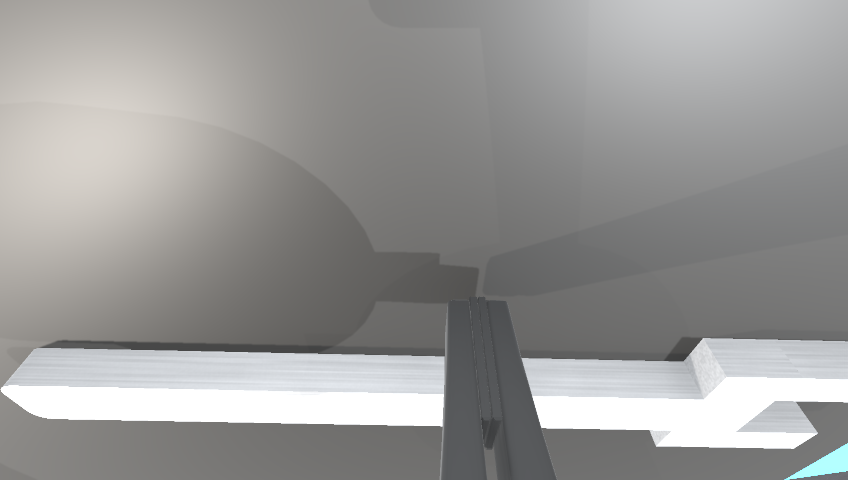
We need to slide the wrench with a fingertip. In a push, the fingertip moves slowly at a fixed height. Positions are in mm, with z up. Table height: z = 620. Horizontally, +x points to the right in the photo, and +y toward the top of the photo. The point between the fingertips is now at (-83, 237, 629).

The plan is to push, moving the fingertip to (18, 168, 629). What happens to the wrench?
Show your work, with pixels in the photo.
The push goes from (474, 314) to (729, 429).
In the photo, it goes mostly right.
The center of mass is at (471, 392). Projected to the push's height, it's at (472, 400).
The push's line passes above the center of mass.
Pushing right, above the center of mass, turns it clockwise.
Answer: It slides, and turns clockwise by about 15° (seen from above).
